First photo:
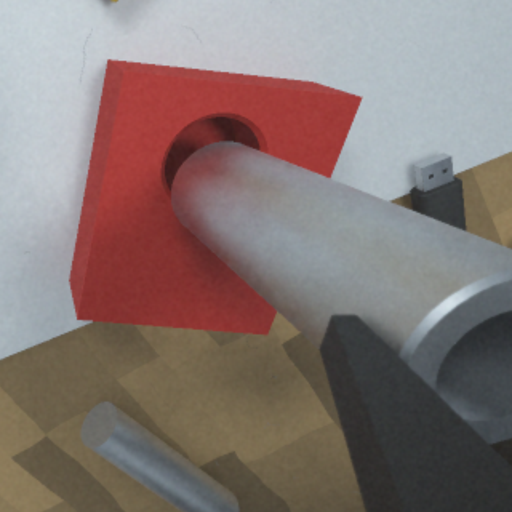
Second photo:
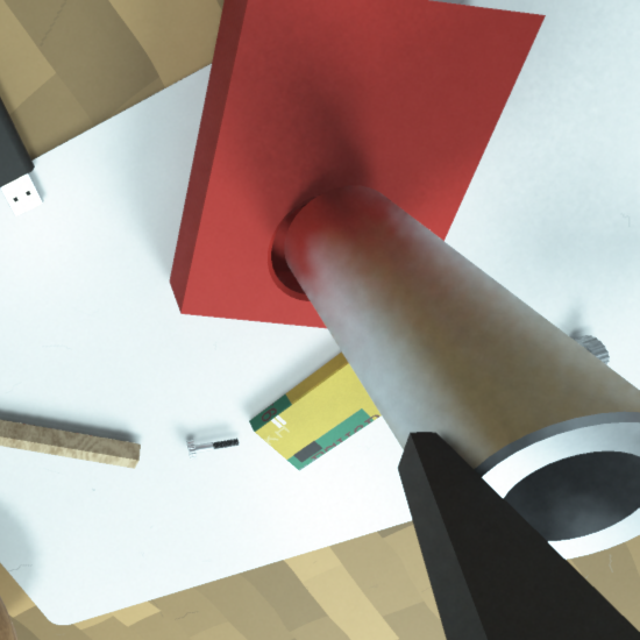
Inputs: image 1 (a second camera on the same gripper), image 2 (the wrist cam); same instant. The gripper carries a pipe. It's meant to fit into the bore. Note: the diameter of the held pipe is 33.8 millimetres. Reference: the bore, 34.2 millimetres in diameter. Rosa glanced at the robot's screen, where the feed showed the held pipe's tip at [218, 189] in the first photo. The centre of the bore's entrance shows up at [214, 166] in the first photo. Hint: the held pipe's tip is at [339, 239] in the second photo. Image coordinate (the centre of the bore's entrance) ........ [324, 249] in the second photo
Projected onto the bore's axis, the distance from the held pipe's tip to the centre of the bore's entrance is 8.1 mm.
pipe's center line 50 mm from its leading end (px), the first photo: [302, 242]
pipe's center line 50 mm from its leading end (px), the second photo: [412, 319]
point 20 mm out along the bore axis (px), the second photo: [350, 270]
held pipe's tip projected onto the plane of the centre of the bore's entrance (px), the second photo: [329, 231]
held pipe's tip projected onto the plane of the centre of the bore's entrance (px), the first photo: [210, 182]
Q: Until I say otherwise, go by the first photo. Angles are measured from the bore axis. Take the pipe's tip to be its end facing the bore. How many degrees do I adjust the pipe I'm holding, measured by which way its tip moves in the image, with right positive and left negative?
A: 3°
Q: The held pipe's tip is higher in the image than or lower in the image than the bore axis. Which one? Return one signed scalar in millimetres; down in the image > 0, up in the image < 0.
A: 6.0
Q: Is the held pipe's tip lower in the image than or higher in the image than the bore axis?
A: lower
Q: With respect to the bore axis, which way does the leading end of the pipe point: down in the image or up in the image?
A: down
